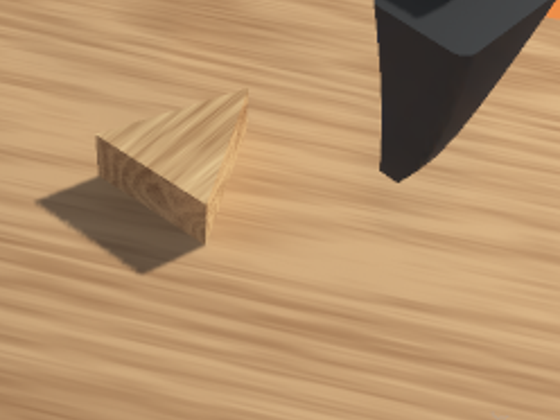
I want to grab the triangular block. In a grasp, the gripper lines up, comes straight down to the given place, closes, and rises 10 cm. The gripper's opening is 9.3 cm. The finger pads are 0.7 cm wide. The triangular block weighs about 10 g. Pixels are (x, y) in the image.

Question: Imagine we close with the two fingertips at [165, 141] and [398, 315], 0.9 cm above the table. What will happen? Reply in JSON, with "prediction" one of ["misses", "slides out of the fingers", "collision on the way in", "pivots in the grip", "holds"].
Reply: {"prediction": "collision on the way in"}
